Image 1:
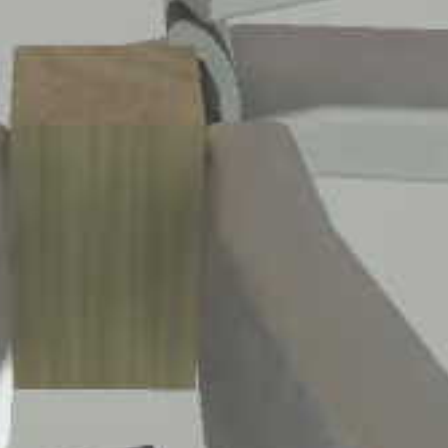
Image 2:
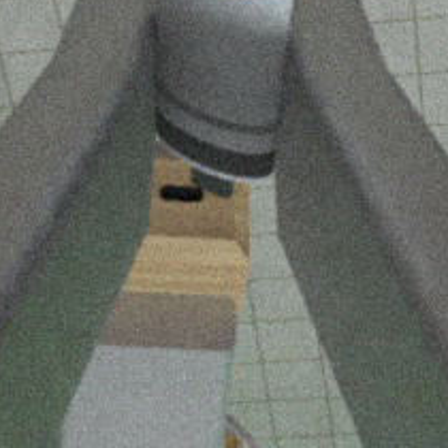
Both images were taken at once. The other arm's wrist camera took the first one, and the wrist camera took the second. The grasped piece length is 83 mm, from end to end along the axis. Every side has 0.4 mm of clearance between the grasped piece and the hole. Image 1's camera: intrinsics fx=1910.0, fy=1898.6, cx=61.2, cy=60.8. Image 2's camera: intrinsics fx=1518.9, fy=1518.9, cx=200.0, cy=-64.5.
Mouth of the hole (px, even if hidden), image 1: (96, 203)
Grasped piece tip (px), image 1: (208, 115)
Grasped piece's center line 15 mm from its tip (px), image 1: (200, 47)
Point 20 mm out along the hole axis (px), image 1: (95, 102)
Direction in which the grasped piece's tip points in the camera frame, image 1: [-0.01, 0.49, -0.87]
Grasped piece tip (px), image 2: (211, 186)
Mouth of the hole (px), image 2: (181, 193)
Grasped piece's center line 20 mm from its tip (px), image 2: (217, 90)
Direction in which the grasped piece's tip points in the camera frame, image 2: [-0.02, 0.65, 0.76]
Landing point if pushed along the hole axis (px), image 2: (200, 276)
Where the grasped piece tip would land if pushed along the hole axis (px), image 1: (222, 229)
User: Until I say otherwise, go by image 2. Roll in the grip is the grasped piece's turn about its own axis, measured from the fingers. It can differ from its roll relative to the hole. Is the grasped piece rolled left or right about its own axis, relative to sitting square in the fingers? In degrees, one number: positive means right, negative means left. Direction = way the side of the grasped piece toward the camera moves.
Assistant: -25
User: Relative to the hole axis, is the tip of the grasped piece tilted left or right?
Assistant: Right
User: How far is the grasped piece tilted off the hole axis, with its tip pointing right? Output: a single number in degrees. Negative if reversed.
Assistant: 2
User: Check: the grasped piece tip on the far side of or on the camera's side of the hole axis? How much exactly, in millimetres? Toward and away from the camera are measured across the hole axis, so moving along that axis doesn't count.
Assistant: 12 mm to the camera's side
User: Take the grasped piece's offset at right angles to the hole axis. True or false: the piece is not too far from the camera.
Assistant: True
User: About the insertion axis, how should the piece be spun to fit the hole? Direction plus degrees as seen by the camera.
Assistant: CCW 25°
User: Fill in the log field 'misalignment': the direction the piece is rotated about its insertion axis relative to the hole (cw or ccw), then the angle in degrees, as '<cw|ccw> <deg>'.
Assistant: cw 25
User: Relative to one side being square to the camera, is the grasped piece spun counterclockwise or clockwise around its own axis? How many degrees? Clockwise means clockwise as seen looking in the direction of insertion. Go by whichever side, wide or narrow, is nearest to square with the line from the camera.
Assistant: 23° clockwise
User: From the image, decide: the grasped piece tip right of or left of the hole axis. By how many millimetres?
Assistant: 4 mm right
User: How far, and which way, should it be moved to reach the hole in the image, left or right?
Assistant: 4 mm left
